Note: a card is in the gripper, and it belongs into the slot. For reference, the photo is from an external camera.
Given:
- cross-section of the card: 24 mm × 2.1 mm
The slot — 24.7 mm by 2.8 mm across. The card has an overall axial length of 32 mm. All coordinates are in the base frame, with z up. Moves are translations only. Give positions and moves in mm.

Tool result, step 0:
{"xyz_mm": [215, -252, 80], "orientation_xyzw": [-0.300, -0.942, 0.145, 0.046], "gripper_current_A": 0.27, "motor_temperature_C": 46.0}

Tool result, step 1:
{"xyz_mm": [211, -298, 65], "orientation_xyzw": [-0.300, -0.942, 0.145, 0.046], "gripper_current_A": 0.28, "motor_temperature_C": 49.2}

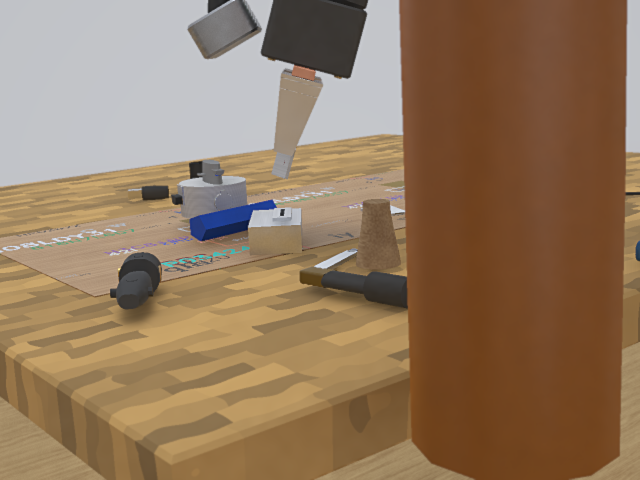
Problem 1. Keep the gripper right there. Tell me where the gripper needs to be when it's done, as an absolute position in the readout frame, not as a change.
[211, -298, 65]

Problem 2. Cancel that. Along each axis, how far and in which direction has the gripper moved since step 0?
[-4, -46, -15]
